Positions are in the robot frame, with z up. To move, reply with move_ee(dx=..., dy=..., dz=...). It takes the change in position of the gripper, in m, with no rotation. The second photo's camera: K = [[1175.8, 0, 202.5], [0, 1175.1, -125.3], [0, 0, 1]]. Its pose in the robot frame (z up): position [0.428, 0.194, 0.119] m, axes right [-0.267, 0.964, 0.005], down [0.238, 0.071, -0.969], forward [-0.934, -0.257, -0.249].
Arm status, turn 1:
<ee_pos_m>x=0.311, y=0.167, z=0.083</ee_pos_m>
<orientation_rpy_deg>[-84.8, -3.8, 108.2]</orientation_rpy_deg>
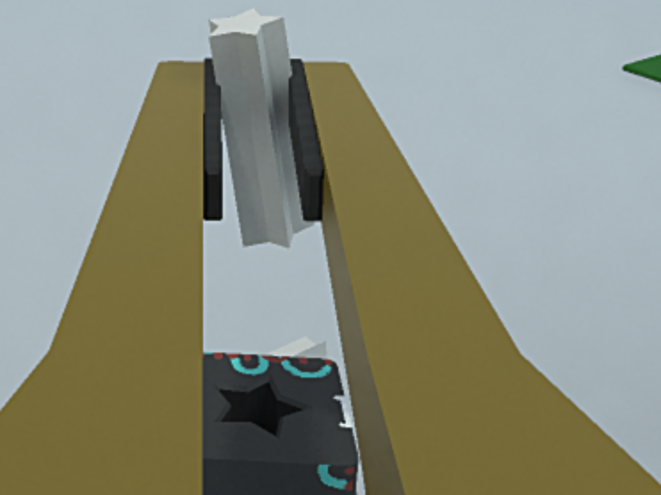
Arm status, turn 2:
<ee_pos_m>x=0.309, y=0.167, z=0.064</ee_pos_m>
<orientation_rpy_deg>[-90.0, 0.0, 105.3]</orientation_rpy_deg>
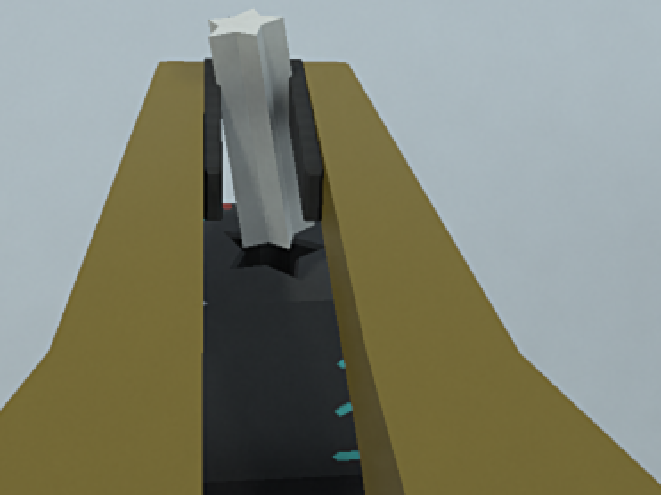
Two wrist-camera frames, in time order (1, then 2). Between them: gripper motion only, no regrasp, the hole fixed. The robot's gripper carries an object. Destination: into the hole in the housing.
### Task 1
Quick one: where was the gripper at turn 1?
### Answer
x=0.311, y=0.167, z=0.083

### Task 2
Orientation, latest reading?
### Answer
[-90.0, 0.0, 105.3]

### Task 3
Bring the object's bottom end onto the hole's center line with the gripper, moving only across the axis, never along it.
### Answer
move_ee(dx=-0.003, dy=-0.001, dz=0.000)
